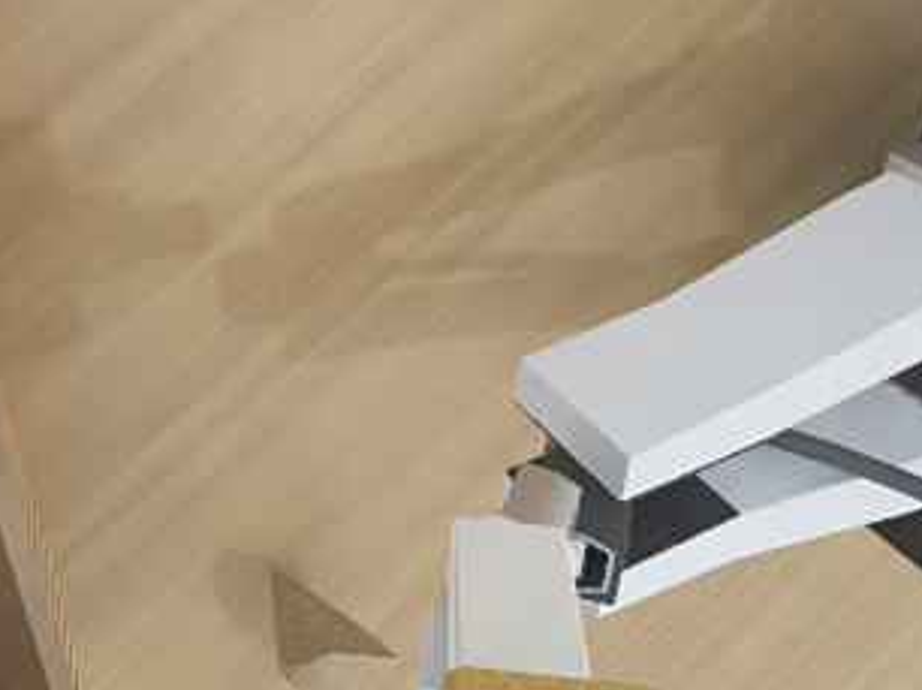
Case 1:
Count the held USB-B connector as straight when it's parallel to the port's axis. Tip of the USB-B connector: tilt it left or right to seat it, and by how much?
Left by 7.5°

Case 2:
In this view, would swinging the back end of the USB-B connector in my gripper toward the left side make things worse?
Yes

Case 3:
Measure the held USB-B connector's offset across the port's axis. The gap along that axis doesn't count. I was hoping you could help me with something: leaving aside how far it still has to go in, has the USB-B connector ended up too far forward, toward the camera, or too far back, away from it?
forward

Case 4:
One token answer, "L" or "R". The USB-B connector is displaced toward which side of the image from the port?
L

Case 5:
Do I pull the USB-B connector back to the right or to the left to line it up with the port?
right
